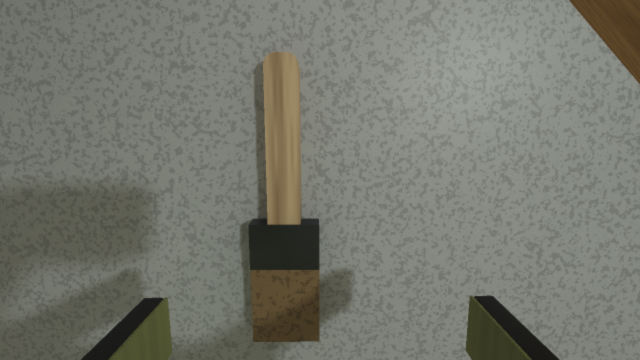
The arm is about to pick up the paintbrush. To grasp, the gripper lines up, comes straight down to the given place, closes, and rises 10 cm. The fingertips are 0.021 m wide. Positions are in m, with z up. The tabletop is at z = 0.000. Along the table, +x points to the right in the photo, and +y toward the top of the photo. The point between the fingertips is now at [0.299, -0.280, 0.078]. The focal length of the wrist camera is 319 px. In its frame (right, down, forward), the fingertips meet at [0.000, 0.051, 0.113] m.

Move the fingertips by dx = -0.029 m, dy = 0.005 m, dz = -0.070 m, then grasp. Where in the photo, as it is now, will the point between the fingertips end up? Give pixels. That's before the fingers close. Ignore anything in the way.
[267, 240]

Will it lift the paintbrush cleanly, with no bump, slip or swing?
Yes

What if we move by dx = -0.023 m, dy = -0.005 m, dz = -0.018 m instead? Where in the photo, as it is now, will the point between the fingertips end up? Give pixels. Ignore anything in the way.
[262, 308]

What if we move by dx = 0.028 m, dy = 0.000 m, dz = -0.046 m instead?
[375, 268]

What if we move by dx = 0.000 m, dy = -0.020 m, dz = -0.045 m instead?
[318, 305]
